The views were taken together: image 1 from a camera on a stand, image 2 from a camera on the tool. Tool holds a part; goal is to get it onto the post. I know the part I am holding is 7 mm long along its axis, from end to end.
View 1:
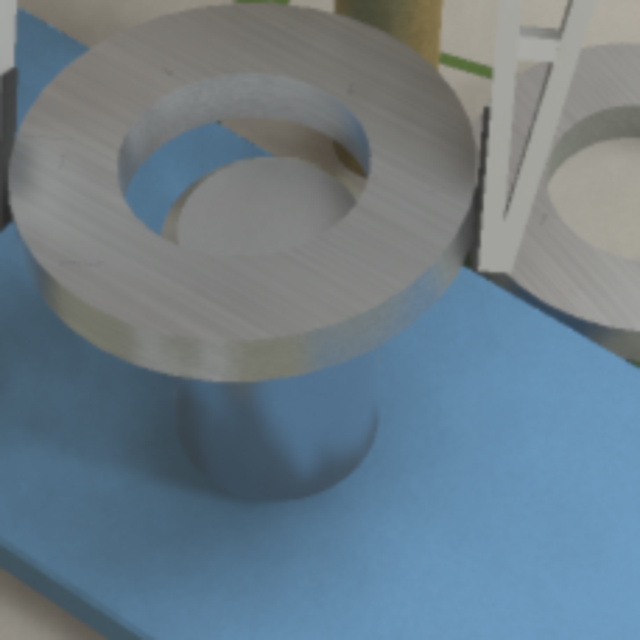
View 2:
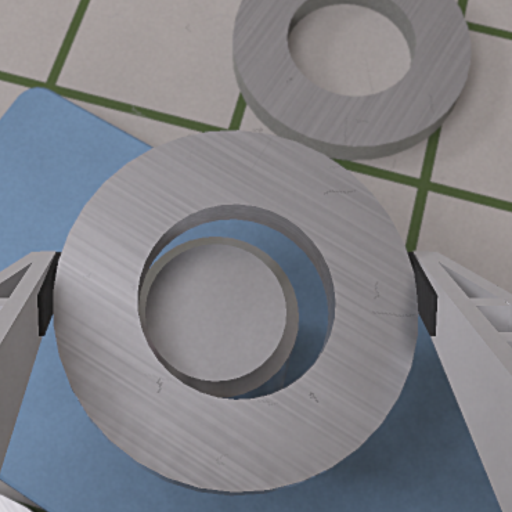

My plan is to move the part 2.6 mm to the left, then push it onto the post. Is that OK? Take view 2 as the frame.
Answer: Not yet. Swing the part's top 3° to the left and 4° further from the camera, pivoting on its bottom. Then make that move, and push it straight on.
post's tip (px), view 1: (271, 230)
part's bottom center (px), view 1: (248, 205)
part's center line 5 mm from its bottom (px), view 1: (245, 174)
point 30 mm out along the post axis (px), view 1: (264, 46)
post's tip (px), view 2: (215, 310)
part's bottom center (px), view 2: (233, 309)
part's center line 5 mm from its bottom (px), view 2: (235, 301)
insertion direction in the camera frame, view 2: [0.00, 0.46, 0.89]
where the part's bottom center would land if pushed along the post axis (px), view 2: (233, 316)
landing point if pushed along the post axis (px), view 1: (249, 222)
